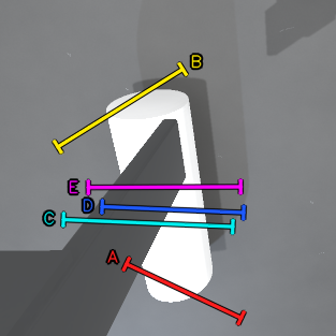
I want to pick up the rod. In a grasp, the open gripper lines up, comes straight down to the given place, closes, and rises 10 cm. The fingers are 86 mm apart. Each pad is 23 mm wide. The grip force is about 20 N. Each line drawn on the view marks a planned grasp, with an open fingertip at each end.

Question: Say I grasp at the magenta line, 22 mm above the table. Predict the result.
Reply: It's held firmly, and lifts cleanly.
